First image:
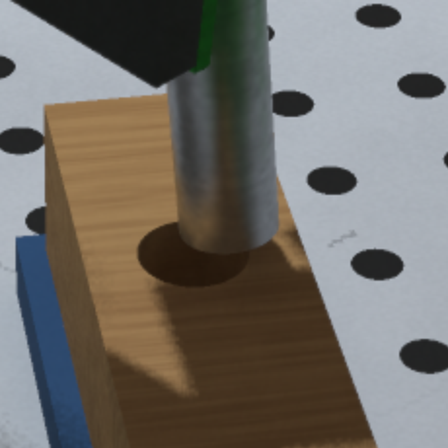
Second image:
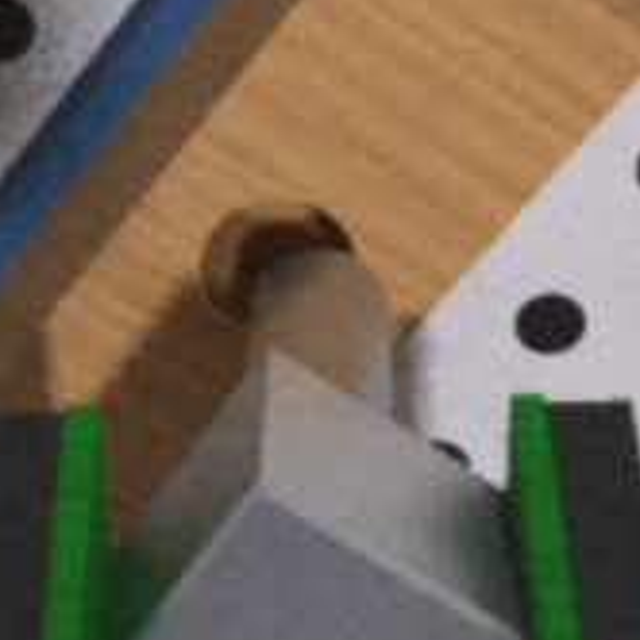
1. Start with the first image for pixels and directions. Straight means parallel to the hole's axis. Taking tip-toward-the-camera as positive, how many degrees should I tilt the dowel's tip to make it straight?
-4 degrees
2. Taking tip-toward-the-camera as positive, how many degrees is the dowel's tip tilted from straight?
4 degrees
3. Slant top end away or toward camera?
toward
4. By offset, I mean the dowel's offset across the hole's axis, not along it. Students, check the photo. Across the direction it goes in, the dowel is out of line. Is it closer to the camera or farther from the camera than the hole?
Farther
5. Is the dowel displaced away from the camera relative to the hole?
Yes
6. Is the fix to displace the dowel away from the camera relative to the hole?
No
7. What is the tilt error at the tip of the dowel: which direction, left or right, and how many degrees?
Right, 6°
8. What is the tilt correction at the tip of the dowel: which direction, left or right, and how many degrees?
Left, 6°
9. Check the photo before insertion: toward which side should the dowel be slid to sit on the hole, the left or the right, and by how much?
The left, 3 mm
